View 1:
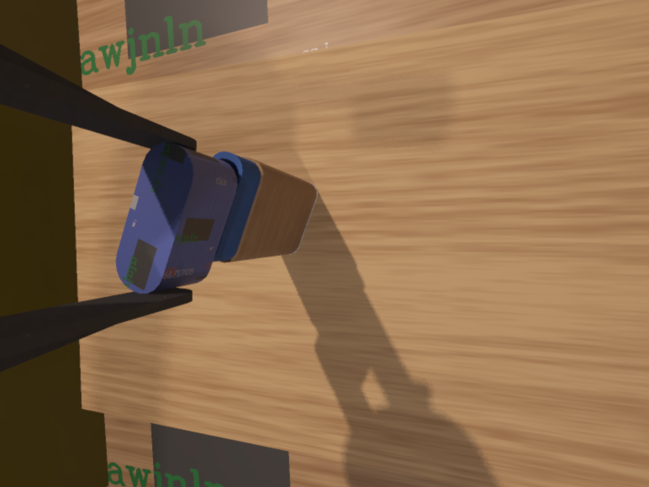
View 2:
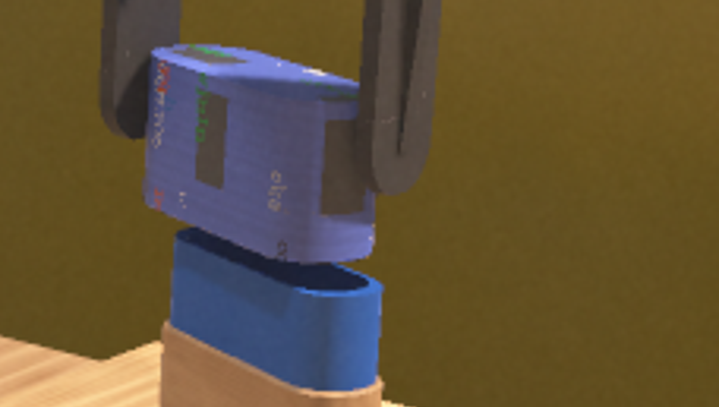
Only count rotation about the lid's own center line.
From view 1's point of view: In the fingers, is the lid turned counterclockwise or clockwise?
clockwise
